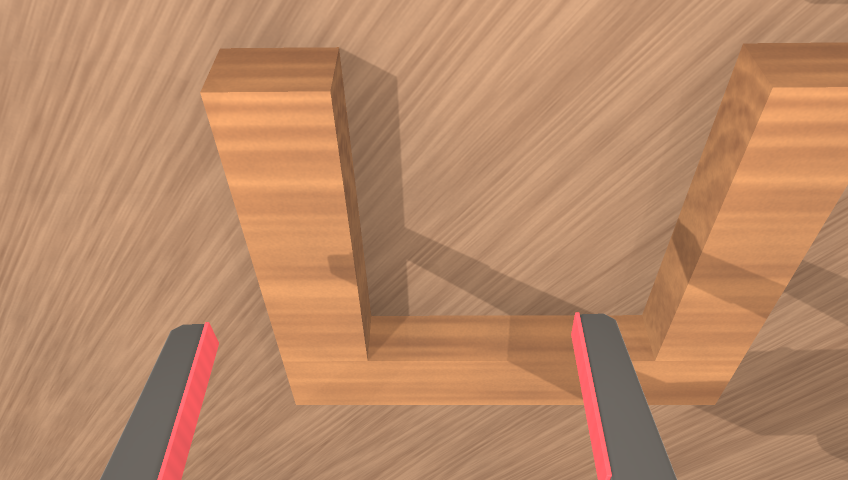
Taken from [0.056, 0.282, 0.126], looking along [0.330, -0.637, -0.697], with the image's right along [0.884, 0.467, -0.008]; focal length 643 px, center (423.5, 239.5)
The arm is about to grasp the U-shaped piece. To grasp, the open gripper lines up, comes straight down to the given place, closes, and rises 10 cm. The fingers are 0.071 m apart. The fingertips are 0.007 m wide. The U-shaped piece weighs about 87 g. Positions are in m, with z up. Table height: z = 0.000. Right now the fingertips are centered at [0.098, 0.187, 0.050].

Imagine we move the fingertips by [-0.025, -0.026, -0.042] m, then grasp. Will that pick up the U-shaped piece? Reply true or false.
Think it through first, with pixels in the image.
Open fingertips: [131, 224] and [404, 215]
Their height above the table: 0.008 m
Way in: clear.
The fingers overlap it by 0.009 m from their tips.
Width at the pads: 0.025 m
Once gripped, the pads press on it head-on.
Weight: about 87 g
Center of mass: [514, 292], 0.061 m horizontally from the middle of where it's gripped
The pads can hold that.
Answer: true

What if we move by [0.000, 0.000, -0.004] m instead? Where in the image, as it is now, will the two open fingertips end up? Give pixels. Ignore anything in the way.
[218, 318] and [570, 308]

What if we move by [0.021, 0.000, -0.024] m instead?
[328, 275] and [631, 266]

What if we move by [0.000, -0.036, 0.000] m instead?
[174, 412] and [476, 406]
